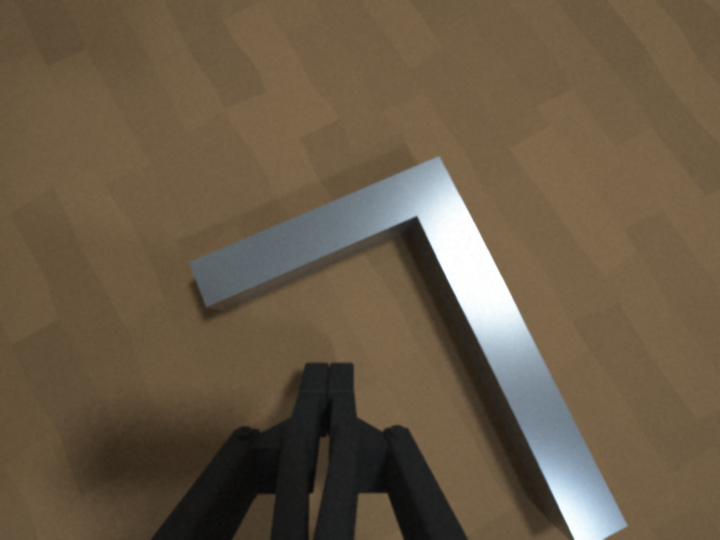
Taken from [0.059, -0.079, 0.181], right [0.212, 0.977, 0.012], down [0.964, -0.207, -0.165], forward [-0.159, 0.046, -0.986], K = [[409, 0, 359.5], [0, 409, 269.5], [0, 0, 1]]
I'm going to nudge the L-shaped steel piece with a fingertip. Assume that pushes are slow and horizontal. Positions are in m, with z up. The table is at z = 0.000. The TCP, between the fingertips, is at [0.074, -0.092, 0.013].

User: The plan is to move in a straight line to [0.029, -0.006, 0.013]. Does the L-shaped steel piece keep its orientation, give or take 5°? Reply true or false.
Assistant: true

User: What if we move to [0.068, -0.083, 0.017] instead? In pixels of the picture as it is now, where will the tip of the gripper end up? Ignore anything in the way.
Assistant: [349, 365]

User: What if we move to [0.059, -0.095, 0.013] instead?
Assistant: [317, 346]
